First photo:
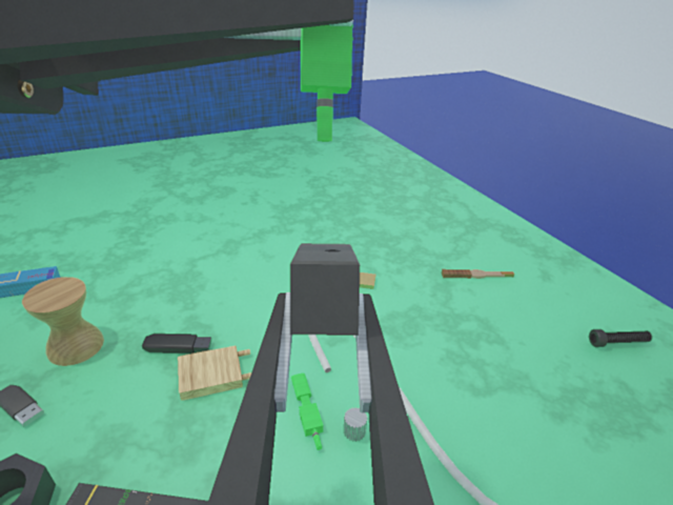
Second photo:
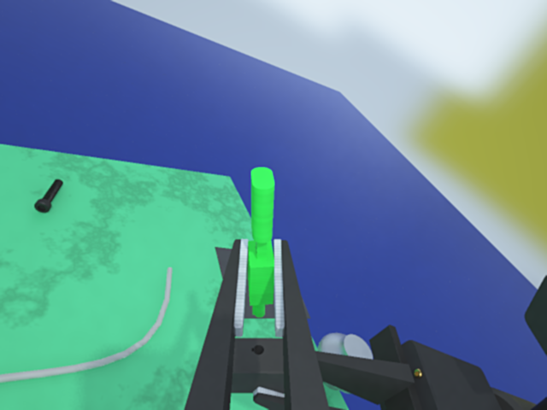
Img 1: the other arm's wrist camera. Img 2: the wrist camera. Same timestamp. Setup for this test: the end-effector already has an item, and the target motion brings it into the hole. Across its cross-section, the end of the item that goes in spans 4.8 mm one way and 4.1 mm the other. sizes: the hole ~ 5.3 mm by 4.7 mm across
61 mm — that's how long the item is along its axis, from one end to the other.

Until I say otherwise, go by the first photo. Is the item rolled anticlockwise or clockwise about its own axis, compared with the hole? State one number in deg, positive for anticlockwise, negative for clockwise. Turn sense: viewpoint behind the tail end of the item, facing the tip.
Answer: 6
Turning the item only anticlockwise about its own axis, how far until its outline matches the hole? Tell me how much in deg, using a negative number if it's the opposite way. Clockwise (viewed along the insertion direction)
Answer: -6
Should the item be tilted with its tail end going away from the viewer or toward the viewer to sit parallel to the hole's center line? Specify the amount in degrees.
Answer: 0 degrees
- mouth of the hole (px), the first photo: [332, 250]
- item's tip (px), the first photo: [324, 141]
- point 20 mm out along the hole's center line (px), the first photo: [333, 177]
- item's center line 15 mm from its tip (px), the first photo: [325, 82]
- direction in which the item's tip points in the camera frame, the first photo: [-0.02, 0.99, 0.13]
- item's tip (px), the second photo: [259, 313]
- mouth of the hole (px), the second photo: [258, 349]
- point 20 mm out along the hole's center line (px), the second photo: [259, 322]
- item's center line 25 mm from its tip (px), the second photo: [260, 267]
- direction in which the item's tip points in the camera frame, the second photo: [-0.04, 0.80, 0.60]
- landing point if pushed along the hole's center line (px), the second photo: [258, 355]
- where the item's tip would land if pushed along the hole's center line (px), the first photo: [322, 250]
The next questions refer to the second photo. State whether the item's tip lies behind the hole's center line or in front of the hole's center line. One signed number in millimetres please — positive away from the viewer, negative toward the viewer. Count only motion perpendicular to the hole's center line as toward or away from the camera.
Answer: -3
